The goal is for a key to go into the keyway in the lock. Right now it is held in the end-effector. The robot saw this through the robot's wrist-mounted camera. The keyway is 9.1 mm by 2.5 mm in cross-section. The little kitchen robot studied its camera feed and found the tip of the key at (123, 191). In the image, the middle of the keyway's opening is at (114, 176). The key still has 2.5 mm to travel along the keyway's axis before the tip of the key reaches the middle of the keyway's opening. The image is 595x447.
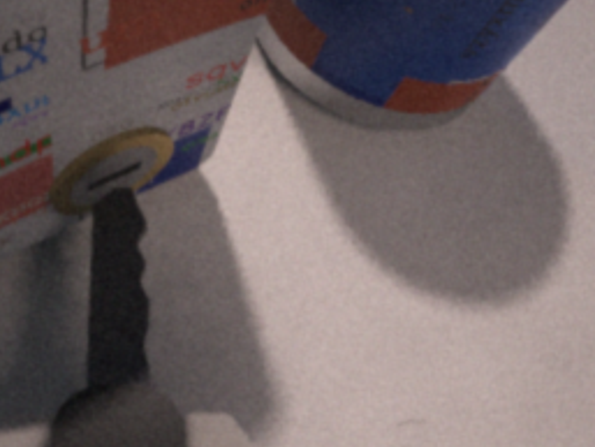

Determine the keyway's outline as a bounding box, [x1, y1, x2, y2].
[87, 160, 141, 192]
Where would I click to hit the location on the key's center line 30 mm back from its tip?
(119, 380)
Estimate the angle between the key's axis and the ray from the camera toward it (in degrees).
59°
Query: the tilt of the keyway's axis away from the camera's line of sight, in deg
68°
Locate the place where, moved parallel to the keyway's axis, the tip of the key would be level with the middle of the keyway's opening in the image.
(116, 178)
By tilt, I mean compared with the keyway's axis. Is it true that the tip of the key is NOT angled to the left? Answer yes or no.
yes
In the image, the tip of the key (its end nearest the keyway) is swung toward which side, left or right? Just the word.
right
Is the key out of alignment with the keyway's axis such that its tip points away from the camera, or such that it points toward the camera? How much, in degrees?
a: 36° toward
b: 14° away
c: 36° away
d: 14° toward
b
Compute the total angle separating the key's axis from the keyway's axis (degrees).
30°
